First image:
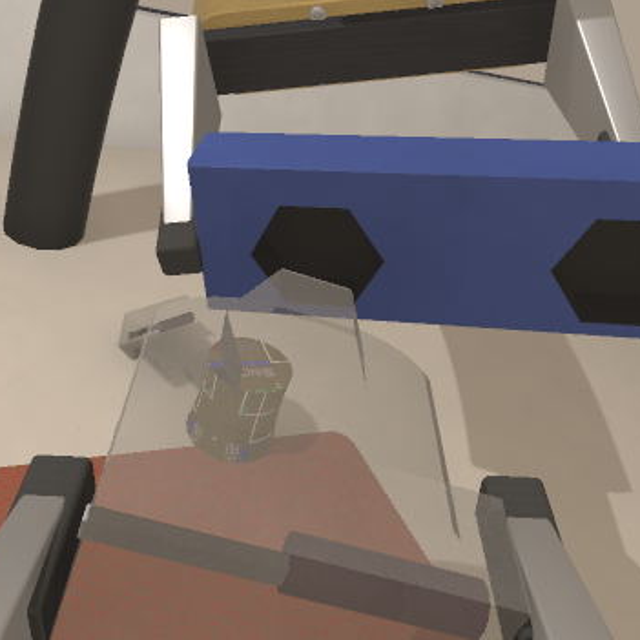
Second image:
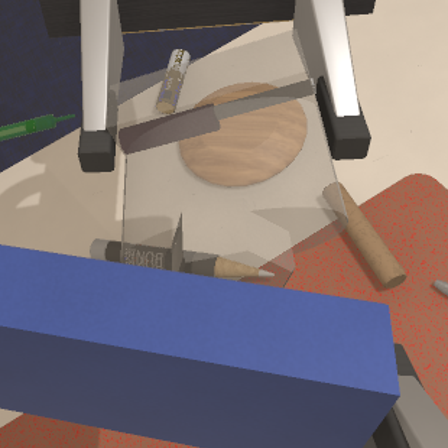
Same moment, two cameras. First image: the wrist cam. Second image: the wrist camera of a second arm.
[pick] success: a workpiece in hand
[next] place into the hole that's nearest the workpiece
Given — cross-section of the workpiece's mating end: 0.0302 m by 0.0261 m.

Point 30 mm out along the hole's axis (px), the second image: (230, 223)
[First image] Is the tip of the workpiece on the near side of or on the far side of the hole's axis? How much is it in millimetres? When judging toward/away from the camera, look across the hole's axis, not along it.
Far side, 6.0 mm
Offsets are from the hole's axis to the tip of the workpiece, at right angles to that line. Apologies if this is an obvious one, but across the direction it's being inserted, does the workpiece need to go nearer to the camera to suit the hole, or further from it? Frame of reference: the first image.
nearer
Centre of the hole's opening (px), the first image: (316, 258)
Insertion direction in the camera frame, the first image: [0.18, -0.50, 0.85]
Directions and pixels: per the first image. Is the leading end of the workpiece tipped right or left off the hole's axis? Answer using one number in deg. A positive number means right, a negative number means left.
-8
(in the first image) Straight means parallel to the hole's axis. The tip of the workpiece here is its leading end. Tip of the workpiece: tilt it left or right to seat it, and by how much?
Right by 8°
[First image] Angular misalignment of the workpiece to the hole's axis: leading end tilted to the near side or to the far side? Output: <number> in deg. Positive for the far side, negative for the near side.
4
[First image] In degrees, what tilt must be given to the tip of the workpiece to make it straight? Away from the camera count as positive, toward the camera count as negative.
-4°
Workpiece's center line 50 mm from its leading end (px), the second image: (217, 130)
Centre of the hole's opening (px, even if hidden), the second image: (220, 336)
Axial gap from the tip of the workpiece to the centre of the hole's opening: 16.9 mm
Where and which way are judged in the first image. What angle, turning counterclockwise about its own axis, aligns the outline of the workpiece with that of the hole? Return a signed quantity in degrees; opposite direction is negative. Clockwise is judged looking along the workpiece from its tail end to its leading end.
22
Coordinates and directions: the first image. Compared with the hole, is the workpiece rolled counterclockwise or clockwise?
Clockwise
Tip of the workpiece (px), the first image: (295, 324)
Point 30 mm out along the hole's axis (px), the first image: (291, 345)
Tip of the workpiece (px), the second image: (232, 283)
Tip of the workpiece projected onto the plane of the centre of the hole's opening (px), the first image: (308, 278)
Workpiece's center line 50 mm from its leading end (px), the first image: (287, 526)
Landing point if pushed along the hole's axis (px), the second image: (227, 350)
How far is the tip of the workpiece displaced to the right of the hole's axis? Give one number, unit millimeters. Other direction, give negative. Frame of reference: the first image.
-0.4
